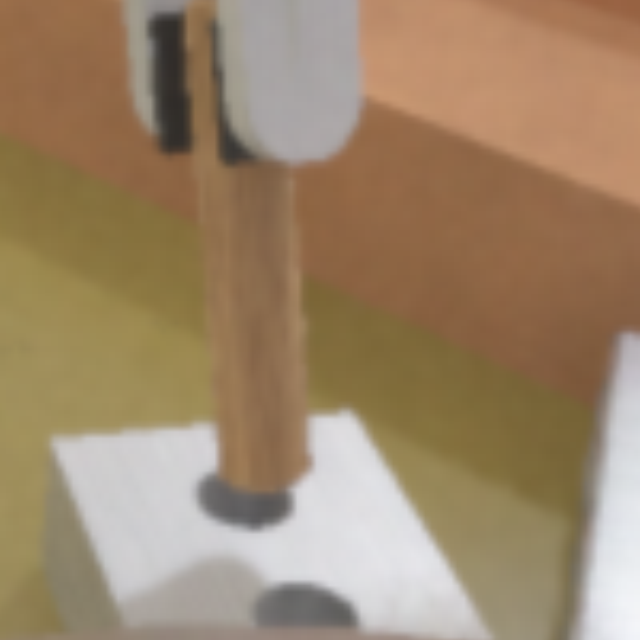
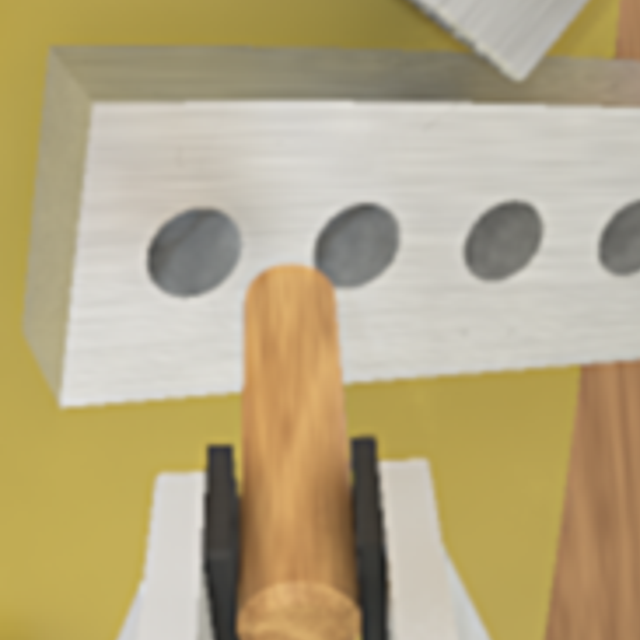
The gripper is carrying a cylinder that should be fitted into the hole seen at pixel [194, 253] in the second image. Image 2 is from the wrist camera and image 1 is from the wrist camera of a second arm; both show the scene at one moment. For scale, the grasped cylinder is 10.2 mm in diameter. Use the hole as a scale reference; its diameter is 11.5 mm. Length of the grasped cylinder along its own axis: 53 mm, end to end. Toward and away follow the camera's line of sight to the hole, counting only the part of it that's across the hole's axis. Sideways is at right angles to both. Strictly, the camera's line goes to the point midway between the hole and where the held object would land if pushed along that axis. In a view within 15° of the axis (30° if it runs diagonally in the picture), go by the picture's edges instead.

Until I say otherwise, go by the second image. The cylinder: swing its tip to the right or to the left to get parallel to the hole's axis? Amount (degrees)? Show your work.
Tip at (290, 297)
50 mm back along its center line: (298, 613)
If it were straight, that would be at (516, 583)
The difference has a component of 189.9 px to the left
At about 11.82 px/mm, that's 189.9 / 11.82 = 16.1 mm
Its rear end leans asin(16.1 / 50) = 19° that way, so its tip points to the right
=> 19° left

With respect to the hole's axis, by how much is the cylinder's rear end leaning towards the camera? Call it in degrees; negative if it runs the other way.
12

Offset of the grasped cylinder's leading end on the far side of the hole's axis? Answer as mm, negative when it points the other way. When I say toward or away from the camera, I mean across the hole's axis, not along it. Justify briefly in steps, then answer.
The second image: tip at (290, 297), hole at (194, 253)
The first image: tip at (266, 481), hole at (244, 497)
Let g be the gap along the axis, d the offset away from the second image's camera, and s the offset to the right in the second image
s ≈ 5.4 mm
In the second image it looks 10.1 mm out along the axis: 0.57 g + 0.82 d - 0.02 s = 10.1
In the first image it looks 2.0 mm out along the axis: 0.81 g - 0.53 d - 0.26 s = 2.0
Solving: g = 8.5 mm, d = 6.5 mm
=> 6.5

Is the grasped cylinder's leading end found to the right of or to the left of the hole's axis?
right
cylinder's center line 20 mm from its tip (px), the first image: (253, 297)
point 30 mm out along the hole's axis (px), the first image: (276, 267)
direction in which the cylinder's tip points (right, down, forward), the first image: [0.07, 1.00, 0.06]
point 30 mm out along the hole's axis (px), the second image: (301, 398)
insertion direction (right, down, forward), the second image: [-0.38, -0.57, 0.73]
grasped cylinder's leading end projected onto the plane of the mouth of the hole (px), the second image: (261, 261)
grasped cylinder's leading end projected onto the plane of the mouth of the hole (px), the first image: (257, 545)

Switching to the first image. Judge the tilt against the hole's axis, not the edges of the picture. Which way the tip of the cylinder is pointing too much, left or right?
It points too much to the right.

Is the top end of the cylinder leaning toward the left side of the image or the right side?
Left side
